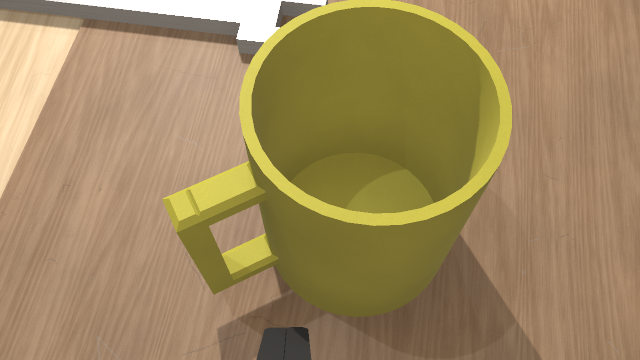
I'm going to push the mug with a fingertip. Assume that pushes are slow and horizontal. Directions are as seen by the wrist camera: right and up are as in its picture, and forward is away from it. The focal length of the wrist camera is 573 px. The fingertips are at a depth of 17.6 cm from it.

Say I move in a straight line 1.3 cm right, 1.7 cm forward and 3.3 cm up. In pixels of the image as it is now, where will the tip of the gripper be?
(329, 222)

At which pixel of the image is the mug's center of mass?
(348, 191)

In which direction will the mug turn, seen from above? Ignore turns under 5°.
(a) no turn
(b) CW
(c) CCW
a

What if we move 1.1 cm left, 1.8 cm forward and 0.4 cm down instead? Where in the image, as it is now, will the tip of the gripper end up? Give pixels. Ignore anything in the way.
(258, 330)
